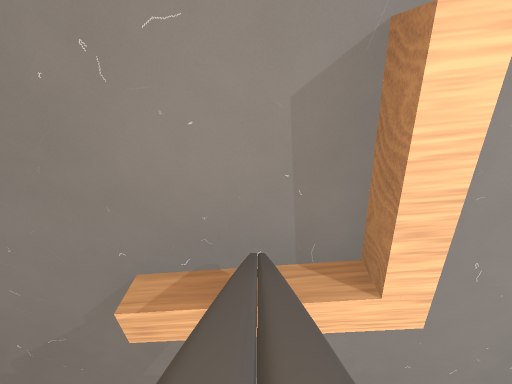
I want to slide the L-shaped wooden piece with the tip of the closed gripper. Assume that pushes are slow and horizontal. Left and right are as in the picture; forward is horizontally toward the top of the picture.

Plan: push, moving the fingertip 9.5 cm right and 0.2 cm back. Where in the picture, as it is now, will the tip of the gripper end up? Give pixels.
(461, 268)

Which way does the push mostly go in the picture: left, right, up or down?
right

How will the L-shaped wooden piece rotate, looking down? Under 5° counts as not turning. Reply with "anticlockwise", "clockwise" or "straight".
straight
